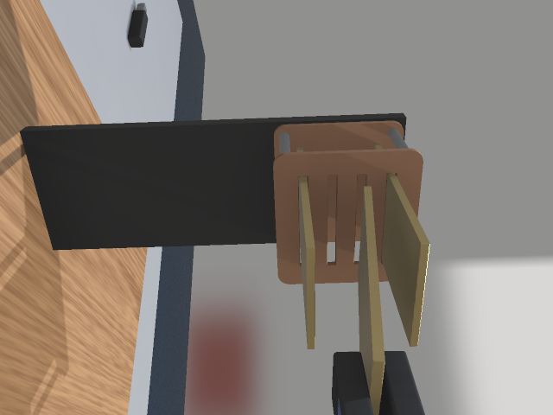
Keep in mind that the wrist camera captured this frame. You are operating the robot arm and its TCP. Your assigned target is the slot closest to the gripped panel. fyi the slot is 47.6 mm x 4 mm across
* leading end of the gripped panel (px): (364, 232)
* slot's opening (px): (360, 221)
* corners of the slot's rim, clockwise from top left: (357, 174), (366, 174), (362, 264), (354, 264)
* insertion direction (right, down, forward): [0.00, -0.46, 0.89]
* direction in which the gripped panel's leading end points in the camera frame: [0.12, -0.50, 0.86]
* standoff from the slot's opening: 12.2 mm
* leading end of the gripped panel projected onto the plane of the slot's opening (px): (360, 219)
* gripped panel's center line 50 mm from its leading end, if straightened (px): (385, 303)

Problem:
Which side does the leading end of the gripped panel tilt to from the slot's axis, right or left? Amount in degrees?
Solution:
right, 7°

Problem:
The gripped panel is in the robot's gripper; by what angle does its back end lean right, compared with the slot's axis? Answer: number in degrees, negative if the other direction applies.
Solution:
-7

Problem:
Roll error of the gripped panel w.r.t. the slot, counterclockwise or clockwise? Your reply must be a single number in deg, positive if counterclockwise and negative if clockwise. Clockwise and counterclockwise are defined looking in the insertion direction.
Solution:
-1

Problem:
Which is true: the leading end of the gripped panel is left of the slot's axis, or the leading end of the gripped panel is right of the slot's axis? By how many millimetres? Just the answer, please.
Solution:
right, 0.3 mm

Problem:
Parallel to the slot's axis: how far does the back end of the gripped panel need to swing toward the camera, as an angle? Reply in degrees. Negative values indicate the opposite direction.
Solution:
0
